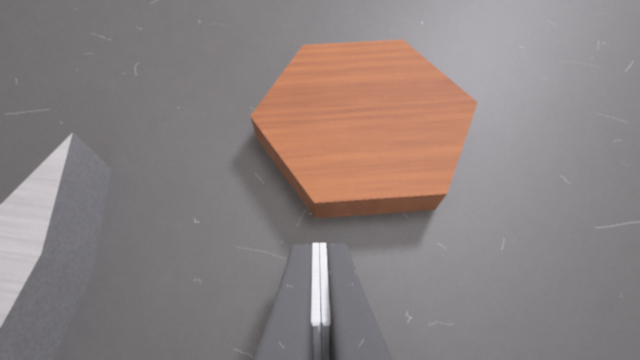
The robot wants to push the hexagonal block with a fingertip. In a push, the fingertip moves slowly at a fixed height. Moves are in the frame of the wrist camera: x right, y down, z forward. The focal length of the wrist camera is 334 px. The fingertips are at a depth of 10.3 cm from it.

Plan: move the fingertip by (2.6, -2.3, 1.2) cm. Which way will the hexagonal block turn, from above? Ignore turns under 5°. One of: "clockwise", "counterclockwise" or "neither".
counterclockwise
